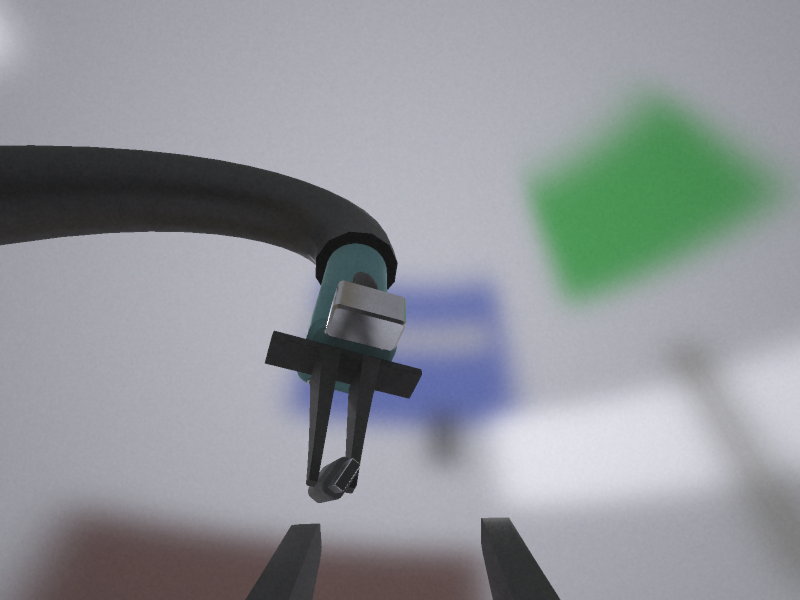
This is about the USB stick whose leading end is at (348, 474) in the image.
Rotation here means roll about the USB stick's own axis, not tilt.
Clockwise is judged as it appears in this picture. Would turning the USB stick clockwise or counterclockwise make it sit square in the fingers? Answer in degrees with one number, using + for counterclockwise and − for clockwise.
26
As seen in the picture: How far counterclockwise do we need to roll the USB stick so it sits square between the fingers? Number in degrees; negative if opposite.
26
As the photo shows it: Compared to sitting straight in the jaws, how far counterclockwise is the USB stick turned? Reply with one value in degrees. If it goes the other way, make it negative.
-26
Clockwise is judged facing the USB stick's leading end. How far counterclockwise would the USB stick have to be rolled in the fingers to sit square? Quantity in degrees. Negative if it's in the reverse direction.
26
